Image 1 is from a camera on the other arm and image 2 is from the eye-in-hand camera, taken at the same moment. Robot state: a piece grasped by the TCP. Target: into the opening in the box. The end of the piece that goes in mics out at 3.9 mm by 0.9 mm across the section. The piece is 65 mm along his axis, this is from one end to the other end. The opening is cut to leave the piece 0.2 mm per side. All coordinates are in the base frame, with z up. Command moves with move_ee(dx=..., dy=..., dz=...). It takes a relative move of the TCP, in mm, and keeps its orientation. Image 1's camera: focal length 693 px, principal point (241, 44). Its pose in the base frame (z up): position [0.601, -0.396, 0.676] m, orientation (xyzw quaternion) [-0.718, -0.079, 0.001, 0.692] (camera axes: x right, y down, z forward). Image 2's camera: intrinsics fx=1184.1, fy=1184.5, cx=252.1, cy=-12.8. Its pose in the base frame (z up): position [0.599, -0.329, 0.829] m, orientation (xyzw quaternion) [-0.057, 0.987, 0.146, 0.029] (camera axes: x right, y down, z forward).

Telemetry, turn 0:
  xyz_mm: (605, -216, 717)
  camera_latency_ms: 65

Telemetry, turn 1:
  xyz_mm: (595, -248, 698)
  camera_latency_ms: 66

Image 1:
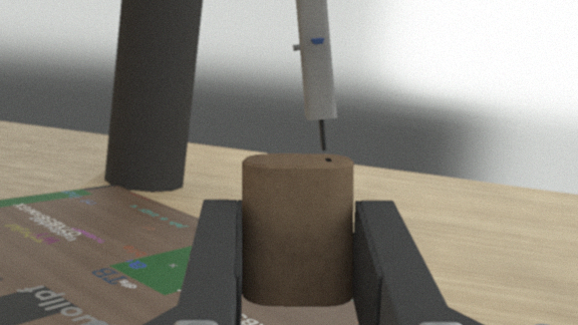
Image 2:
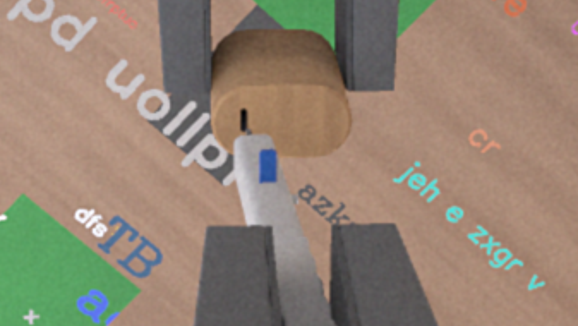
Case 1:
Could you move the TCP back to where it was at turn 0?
move_ee(dx=10, dy=32, dz=19)
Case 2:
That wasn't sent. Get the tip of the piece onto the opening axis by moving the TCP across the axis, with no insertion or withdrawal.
move_ee(dx=1, dy=-2, dz=0)
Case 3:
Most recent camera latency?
66 ms
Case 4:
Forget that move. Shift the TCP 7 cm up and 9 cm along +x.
move_ee(dx=90, dy=0, dz=70)
